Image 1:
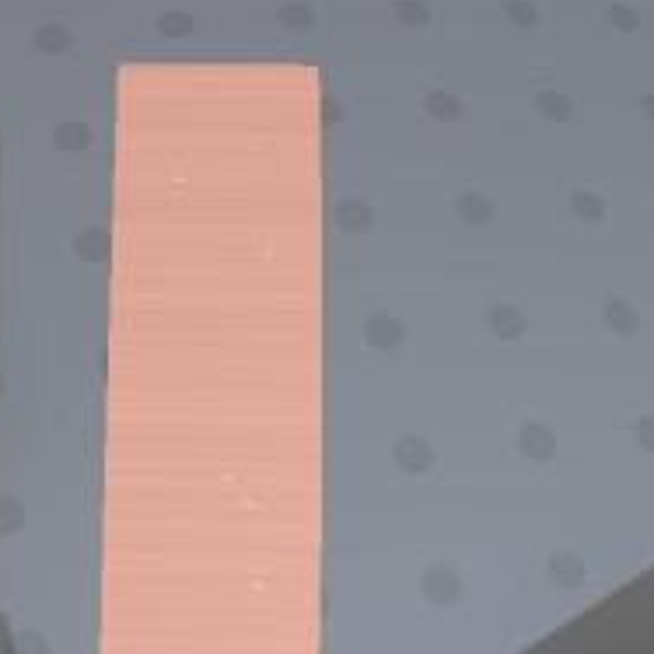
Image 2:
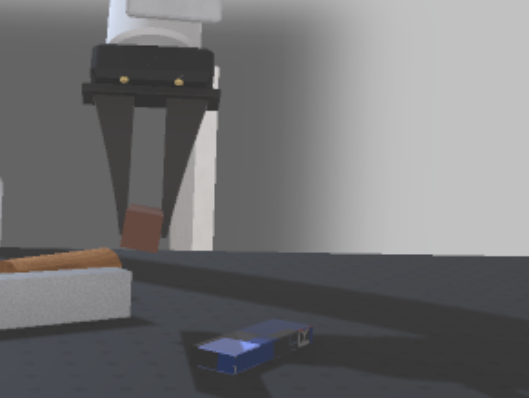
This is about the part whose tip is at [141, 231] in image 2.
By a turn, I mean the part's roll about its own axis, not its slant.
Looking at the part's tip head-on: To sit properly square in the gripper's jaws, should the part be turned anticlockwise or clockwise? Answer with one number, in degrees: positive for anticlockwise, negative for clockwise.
7
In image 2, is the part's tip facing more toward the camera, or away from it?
Toward
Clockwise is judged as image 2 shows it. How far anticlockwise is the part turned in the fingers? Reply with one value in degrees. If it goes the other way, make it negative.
-7
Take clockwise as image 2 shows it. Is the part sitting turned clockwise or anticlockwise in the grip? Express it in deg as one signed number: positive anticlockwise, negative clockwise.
-7
